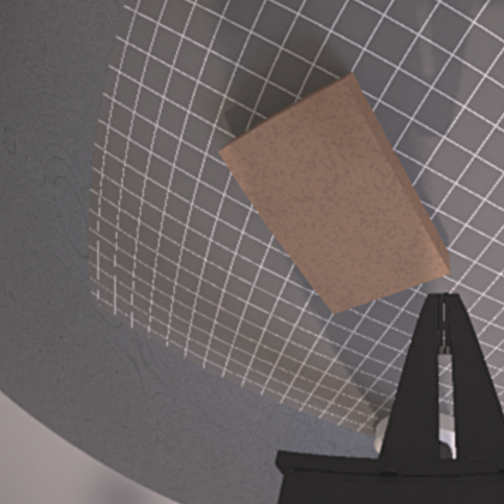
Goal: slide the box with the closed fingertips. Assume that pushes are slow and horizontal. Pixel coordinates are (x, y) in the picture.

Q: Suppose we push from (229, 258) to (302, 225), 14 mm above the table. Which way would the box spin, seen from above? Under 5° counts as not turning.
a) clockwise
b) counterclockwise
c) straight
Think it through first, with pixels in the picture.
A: In the picture, it goes mostly right.
The center of mass is at (338, 206).
The push's line passes through the center of mass.
Pushing right, through the center of mass, slides it with almost no turn.
Answer: c
